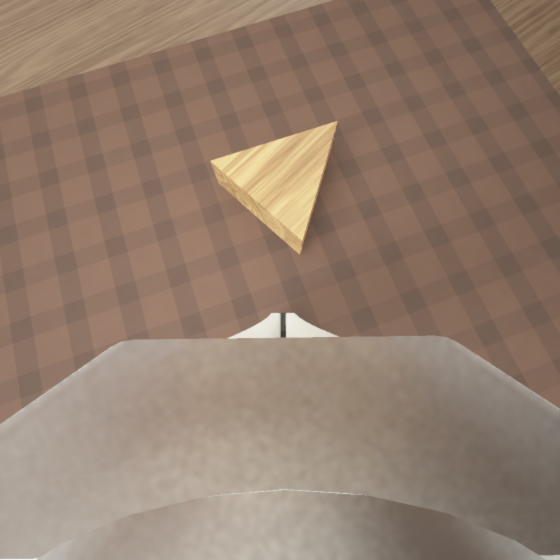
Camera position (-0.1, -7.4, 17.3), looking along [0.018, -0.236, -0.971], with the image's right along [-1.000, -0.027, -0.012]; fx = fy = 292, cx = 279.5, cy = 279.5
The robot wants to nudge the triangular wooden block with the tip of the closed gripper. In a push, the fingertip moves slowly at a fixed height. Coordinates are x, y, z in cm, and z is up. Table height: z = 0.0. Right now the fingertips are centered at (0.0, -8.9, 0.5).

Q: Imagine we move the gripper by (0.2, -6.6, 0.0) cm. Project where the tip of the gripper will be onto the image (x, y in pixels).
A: (282, 217)

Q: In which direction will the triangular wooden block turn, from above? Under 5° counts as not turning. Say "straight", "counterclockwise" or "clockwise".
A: counterclockwise

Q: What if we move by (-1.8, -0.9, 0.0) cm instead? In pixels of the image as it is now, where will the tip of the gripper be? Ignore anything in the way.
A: (314, 309)
